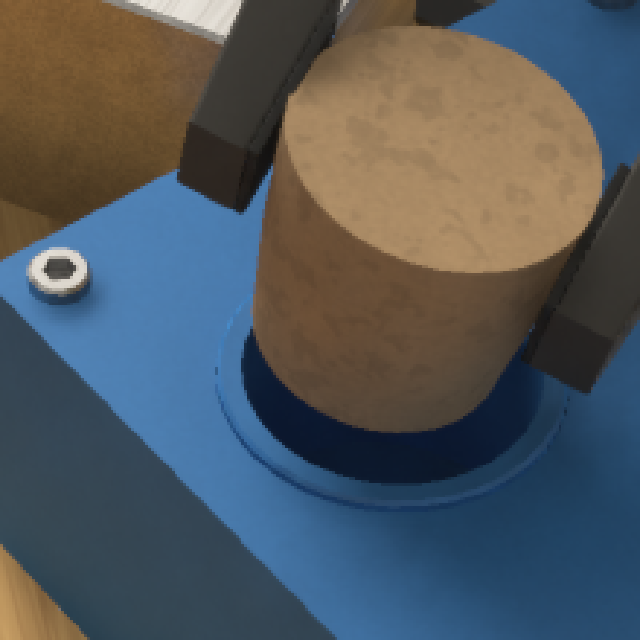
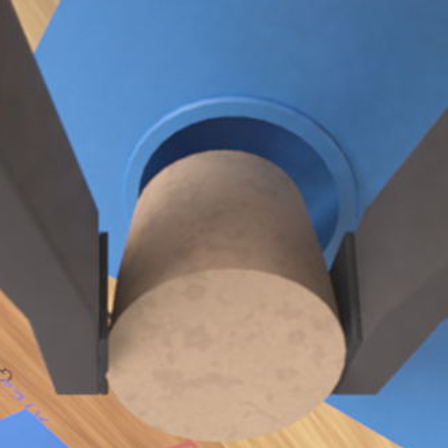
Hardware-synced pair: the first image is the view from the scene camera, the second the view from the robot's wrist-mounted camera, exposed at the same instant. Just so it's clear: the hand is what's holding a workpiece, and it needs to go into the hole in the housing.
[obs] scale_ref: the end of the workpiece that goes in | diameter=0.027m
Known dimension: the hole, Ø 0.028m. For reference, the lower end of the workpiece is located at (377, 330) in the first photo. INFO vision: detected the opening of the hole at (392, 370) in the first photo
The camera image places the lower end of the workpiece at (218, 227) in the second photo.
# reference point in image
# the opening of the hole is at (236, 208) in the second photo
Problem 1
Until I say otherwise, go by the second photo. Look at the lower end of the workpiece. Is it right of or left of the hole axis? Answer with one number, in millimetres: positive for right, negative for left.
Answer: -1.8
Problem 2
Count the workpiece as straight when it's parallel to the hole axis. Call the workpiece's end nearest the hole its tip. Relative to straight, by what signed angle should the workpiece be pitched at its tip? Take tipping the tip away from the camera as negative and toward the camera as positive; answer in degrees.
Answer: +2°
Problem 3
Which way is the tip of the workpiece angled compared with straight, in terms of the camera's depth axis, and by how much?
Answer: Away from the camera, 2°
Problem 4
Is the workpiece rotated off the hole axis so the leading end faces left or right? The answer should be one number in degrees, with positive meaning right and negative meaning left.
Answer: -10
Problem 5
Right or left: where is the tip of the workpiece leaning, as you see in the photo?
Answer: left
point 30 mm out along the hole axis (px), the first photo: (410, 141)
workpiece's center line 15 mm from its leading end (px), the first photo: (415, 227)
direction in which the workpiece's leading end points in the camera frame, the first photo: [-0.15, 0.64, 0.75]
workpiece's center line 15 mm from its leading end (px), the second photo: (221, 301)
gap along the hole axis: 4.6 mm
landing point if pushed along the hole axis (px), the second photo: (223, 207)
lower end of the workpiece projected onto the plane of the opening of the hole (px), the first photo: (374, 364)
